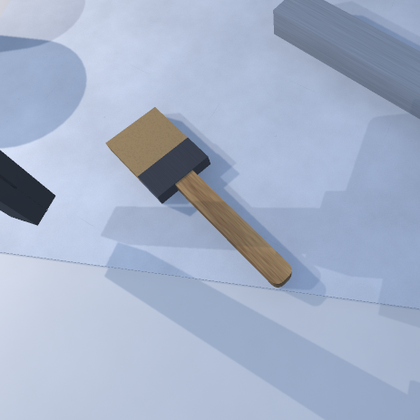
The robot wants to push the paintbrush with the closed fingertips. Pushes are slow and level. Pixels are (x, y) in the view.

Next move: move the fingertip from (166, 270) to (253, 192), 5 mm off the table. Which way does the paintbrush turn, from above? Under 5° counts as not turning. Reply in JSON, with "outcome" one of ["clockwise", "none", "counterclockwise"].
{"outcome": "counterclockwise"}
